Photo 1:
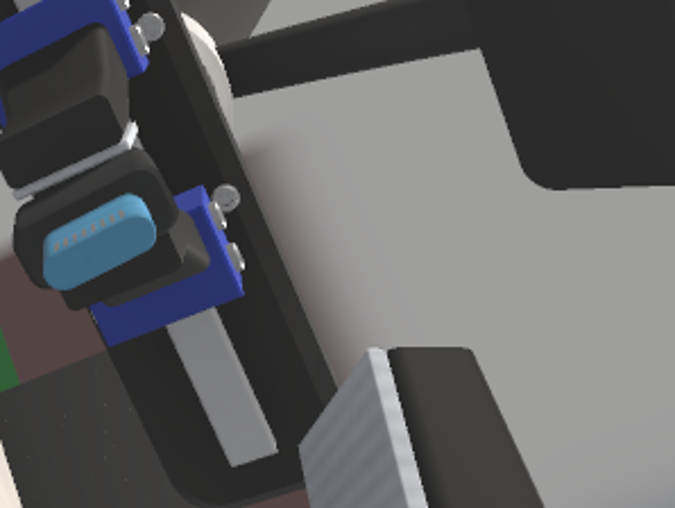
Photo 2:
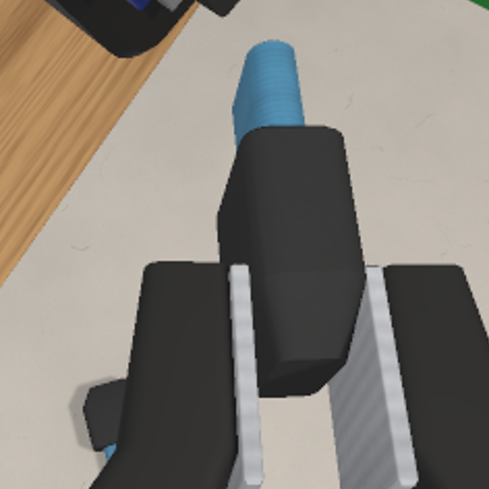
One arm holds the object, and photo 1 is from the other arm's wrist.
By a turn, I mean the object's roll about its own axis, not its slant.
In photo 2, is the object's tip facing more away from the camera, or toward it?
Away
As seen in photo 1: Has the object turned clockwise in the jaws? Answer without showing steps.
No
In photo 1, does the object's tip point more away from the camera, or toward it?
Toward
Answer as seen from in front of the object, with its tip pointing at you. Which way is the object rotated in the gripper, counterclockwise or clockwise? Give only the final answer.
Counterclockwise
